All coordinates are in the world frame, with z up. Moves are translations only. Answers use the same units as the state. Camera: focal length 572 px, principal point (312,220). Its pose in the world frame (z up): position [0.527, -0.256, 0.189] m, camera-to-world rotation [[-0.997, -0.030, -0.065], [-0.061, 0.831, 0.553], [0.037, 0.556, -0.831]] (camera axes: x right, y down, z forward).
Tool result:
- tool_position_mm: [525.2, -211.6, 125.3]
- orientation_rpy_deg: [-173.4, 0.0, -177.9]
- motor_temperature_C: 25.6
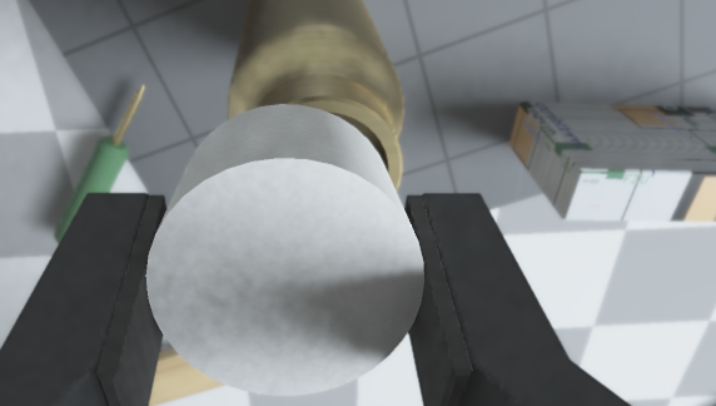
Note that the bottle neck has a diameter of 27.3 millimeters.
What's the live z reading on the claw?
125.3
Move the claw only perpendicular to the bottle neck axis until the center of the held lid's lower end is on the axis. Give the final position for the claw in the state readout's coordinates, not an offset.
[519.3, -210.3, 125.3]
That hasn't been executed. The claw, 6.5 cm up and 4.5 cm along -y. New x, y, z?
[525.2, -256.6, 190.3]
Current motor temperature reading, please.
25.6 C
